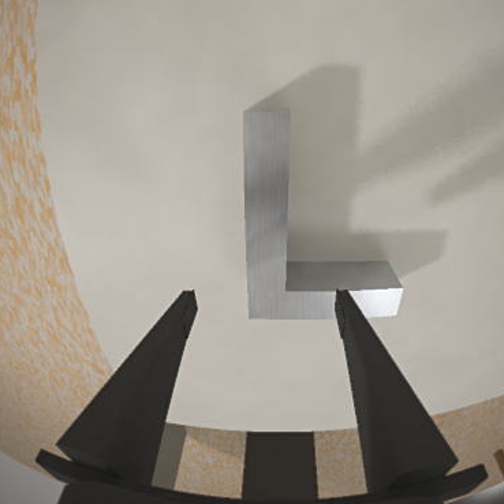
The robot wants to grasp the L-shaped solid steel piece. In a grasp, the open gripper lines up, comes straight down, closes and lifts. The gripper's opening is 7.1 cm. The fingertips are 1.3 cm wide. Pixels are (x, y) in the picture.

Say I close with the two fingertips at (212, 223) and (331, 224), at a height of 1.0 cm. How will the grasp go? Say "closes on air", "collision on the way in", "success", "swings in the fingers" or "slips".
success
